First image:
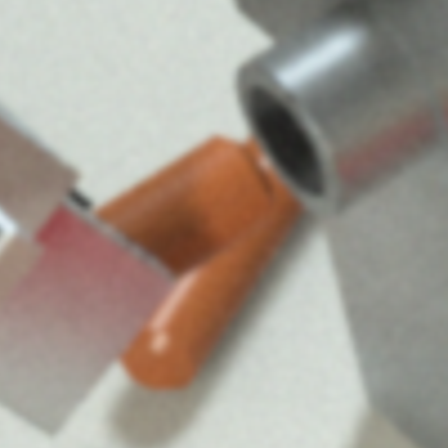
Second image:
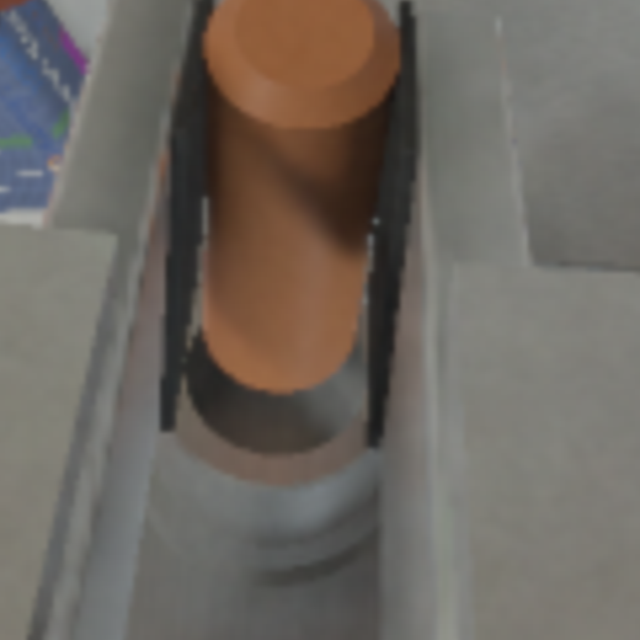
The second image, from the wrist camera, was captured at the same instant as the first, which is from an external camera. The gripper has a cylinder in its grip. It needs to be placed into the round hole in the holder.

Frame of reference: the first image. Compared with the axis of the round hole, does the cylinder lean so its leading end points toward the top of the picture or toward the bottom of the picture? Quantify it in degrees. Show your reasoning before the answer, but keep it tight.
Leading end at (253, 172)
10 mm back along its center line: (181, 217)
If it were straight, that would be at (181, 217)
The difference has a component of 0.0 px toward the top of the picture
At about 8.8 px/mm, that's 0.0 / 8.8 = 0.0 mm
Its back end leans asin(0.0 / 10) = 0° that way
=> 0°
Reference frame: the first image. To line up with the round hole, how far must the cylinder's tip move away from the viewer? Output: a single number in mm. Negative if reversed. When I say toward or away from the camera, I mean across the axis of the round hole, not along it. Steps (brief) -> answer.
The first image: leading end at (253, 172), round hole at (286, 141)
The second image: leading end at (279, 332), round hole at (276, 372)
Let g be the gap along the axis, d the offset away from the first image's camera, and s the offset downward in the first image
s ≈ 0.9 mm
In the first image it looks 5.1 mm out along the axis: 0.95 g + 0.32 d = 5.1
In the second image it looks 0.0 mm across the axis (right is positive): 0.7 d - 0.71 s = 0.0
Solving: g = 5.1 mm, d = 0.9 mm
=> -0.9
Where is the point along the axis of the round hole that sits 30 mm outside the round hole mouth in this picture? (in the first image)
(70, 278)
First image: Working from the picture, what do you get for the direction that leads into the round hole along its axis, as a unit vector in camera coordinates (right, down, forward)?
[0.75, -0.47, 0.46]
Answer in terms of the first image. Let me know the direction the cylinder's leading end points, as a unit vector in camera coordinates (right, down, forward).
[0.75, -0.47, 0.46]
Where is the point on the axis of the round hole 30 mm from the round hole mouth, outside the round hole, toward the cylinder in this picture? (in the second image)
(291, 190)
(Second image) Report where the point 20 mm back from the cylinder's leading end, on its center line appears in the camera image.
(289, 210)
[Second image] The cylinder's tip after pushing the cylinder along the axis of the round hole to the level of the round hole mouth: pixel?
(277, 358)
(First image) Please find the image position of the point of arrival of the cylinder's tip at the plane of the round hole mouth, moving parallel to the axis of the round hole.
(288, 149)
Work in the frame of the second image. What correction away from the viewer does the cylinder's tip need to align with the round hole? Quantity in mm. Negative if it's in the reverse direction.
-1.2
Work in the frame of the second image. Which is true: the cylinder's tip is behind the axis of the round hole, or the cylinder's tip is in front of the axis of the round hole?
Behind
